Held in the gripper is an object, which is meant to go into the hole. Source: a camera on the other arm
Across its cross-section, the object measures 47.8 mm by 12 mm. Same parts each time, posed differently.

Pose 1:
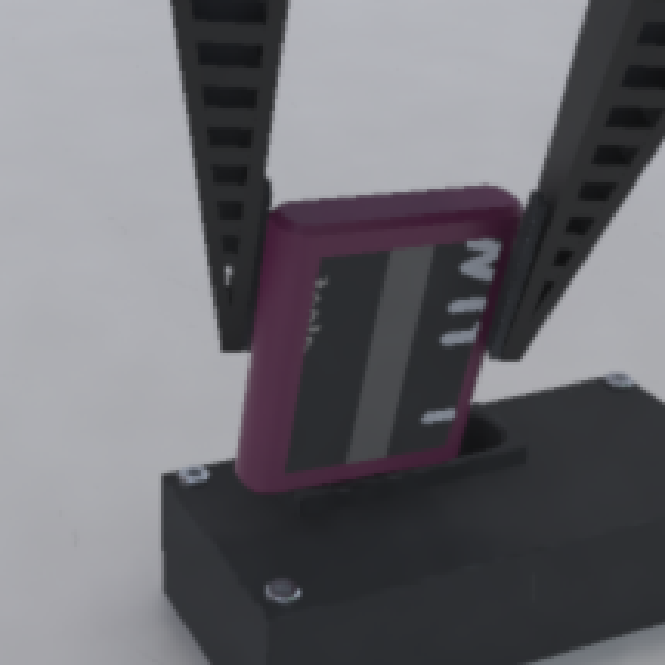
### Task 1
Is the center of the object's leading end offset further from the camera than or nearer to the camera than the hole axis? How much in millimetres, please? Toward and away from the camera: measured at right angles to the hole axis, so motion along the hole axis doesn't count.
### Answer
nearer, 23 mm
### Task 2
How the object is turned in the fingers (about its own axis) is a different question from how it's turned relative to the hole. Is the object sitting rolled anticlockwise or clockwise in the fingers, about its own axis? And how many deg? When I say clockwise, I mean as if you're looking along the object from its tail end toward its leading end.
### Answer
anticlockwise, 20°
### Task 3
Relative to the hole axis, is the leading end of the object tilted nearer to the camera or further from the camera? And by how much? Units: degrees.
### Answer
further, 1°
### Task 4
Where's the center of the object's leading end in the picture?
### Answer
x=347, y=465

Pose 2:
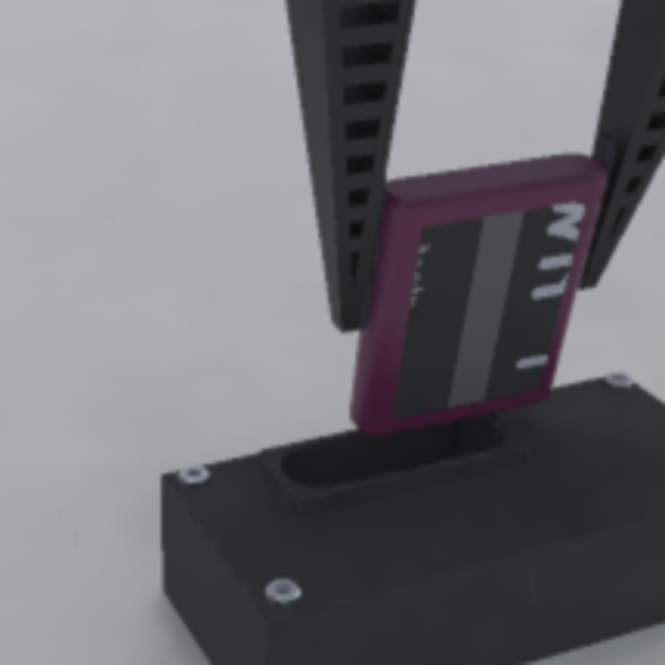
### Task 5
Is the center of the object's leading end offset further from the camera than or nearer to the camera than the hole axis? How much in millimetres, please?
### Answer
further, 15 mm
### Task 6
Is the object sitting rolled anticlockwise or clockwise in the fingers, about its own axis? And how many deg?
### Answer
0°
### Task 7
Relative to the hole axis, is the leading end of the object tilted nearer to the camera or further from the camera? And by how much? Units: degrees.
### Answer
further, 4°
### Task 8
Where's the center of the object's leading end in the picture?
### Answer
x=449, y=408

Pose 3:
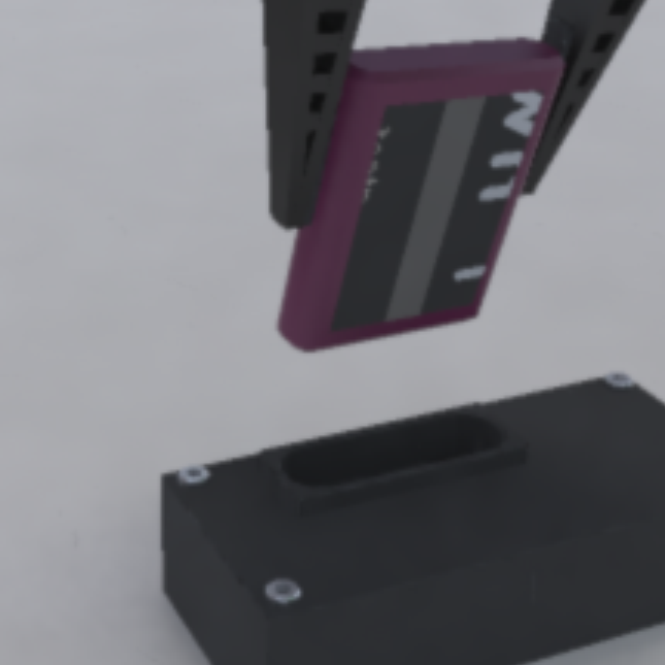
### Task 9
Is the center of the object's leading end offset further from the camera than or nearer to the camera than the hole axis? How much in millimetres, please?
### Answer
further, 1 mm
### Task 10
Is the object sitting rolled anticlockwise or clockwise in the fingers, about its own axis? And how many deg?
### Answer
0°
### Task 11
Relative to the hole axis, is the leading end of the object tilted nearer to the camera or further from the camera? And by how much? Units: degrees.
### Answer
further, 3°
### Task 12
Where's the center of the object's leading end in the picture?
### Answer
x=379, y=324

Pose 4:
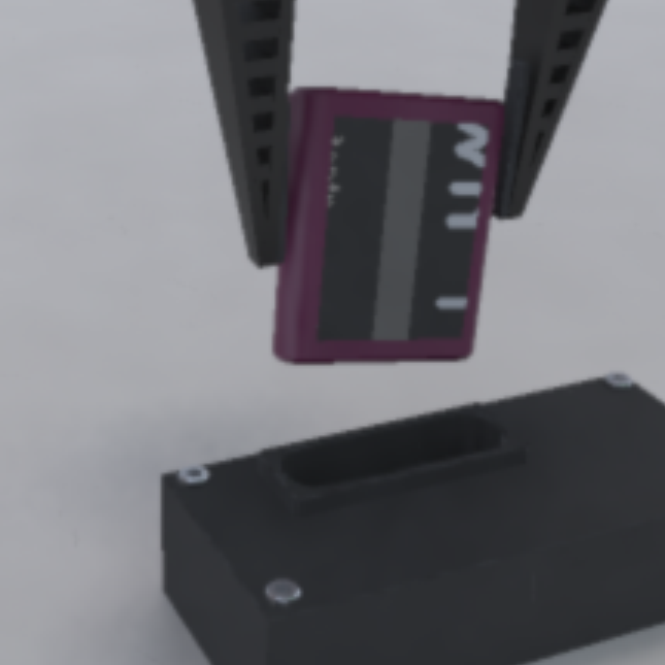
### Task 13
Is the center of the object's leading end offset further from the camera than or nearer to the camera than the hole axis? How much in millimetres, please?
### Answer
further, 13 mm
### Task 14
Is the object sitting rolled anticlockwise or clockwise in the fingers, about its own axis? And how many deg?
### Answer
anticlockwise, 2°
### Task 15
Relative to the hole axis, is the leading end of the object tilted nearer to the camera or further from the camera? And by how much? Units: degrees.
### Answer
nearer, 19°
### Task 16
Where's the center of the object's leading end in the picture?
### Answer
x=374, y=359

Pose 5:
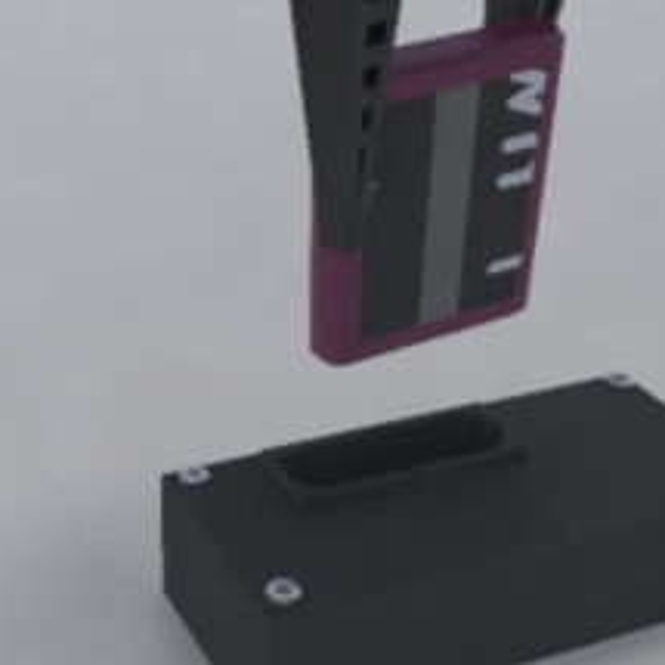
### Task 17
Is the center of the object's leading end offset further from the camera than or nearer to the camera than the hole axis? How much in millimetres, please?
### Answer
nearer, 2 mm
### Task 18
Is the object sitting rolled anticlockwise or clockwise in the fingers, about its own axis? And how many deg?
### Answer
clockwise, 23°
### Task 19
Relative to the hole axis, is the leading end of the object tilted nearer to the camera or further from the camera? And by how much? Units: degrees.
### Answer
further, 2°
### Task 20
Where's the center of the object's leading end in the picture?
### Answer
x=419, y=330

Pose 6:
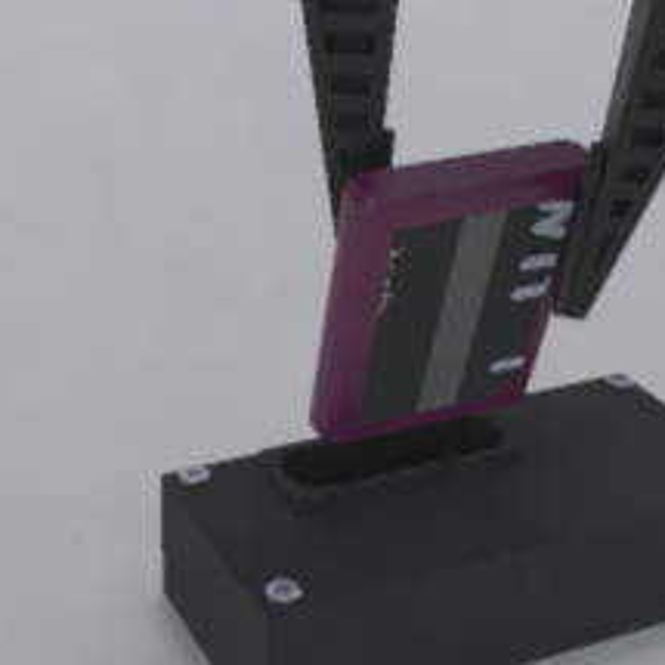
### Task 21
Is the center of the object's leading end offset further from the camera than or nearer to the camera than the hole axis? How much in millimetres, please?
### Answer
nearer, 6 mm
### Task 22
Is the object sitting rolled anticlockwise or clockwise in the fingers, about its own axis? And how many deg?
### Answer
anticlockwise, 29°
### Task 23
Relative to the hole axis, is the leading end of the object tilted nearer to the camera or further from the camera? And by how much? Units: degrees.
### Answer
further, 9°
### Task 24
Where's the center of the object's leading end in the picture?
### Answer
x=417, y=409

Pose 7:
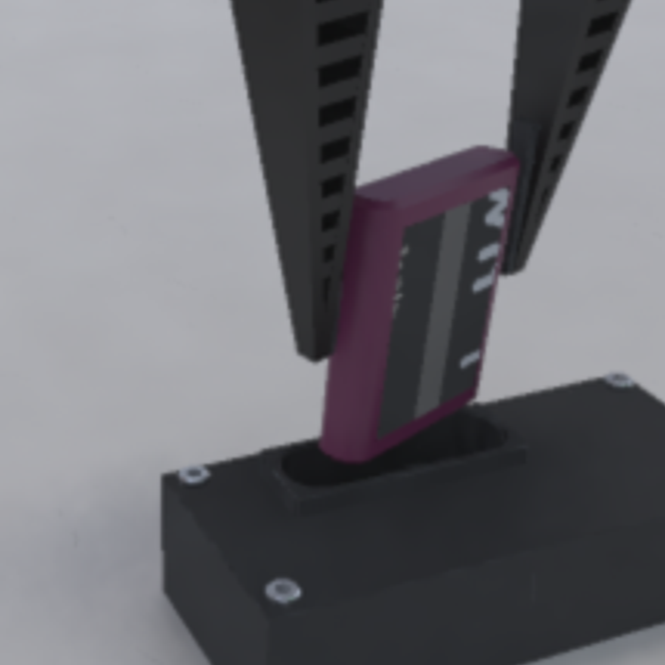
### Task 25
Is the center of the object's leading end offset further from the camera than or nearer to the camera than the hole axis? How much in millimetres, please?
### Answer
further, 2 mm
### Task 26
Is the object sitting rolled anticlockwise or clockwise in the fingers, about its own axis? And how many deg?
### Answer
anticlockwise, 8°
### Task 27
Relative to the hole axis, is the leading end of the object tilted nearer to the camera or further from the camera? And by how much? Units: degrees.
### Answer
nearer, 3°
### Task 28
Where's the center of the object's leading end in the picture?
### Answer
x=400, y=424
